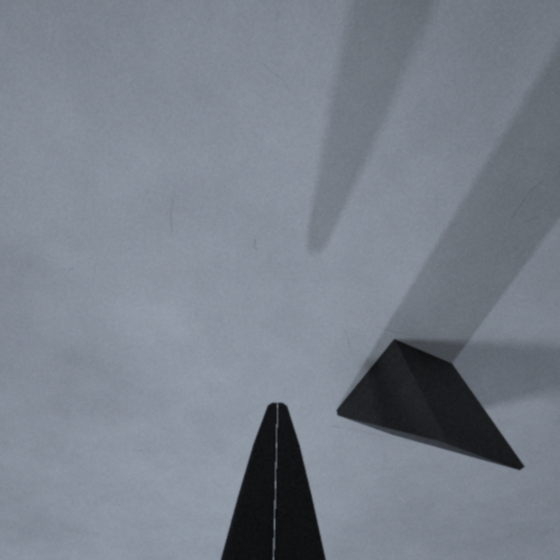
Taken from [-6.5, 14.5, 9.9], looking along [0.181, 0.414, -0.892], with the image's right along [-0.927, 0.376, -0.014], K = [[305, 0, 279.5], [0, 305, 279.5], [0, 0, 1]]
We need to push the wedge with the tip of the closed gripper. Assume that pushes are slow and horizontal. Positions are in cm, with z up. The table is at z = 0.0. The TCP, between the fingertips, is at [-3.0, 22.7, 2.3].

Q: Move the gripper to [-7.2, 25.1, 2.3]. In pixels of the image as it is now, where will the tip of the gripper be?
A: [410, 421]

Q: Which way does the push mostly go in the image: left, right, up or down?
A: right

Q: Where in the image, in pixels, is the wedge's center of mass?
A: [413, 406]

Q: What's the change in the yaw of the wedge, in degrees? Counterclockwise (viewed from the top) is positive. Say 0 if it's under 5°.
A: 0

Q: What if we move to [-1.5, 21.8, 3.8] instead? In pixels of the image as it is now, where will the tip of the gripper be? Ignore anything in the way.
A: [221, 440]

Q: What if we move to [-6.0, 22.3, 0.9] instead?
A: [349, 348]
